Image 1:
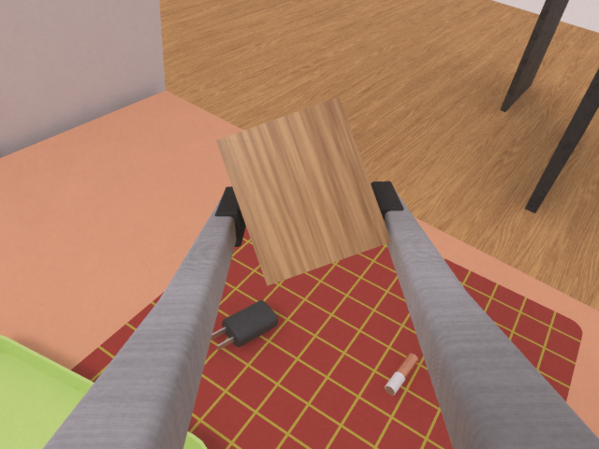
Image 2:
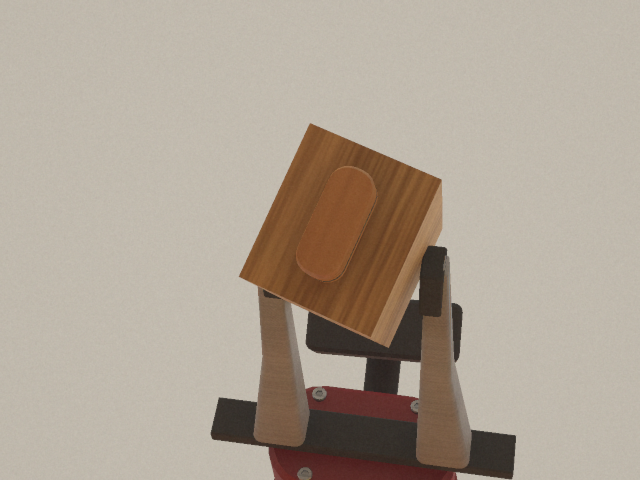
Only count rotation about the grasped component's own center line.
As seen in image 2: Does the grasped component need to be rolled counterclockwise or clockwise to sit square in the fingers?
Counterclockwise
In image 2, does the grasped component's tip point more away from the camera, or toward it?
Toward
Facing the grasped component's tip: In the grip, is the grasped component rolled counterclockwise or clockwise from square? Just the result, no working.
Clockwise
